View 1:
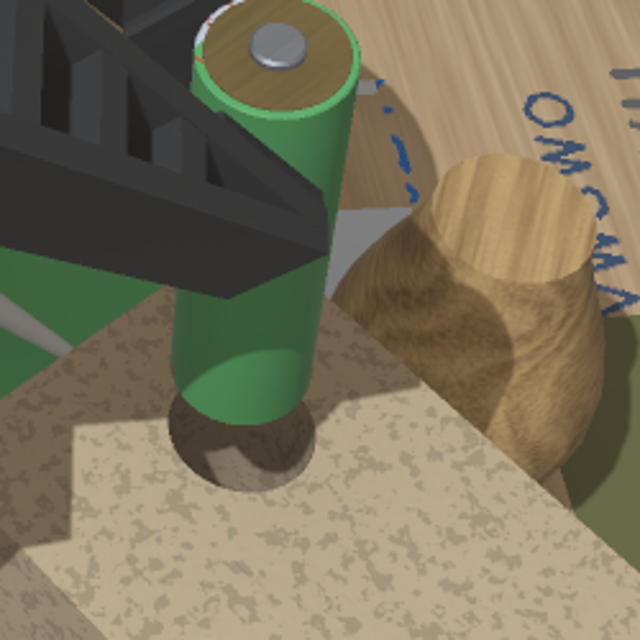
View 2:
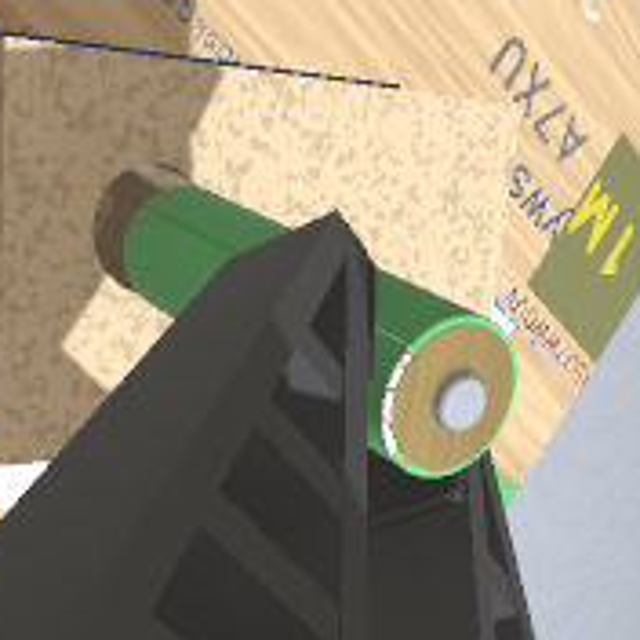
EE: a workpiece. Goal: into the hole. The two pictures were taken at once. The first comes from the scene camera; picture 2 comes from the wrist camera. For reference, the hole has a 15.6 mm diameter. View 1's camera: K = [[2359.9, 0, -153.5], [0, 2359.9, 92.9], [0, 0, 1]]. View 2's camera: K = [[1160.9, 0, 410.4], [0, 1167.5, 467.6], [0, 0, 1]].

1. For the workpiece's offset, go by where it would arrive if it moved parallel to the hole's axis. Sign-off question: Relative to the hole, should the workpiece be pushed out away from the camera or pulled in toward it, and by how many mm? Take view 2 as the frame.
Out away from the camera, 1.5 mm
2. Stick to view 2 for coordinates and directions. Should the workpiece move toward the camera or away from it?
away
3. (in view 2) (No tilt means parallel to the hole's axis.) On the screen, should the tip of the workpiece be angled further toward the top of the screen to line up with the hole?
No
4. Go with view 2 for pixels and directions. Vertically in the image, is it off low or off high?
Low
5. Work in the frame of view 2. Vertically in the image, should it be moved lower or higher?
Higher
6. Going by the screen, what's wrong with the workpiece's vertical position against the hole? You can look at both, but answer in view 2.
It's low
